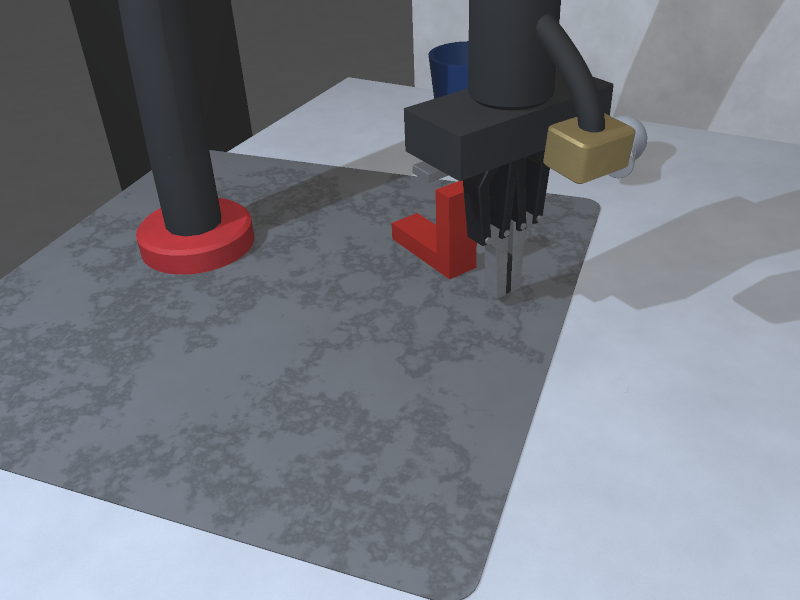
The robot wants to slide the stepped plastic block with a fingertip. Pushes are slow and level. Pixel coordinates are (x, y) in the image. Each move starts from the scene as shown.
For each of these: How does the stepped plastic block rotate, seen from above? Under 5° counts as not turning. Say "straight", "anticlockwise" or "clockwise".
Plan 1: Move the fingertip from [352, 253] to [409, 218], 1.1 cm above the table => clockwise
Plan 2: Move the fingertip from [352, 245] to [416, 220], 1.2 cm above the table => clockwise
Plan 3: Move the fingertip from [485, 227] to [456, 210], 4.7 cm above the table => straight
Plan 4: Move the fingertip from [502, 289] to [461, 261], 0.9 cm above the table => straight
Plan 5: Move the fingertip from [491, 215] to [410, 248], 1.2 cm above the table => anticlockwise
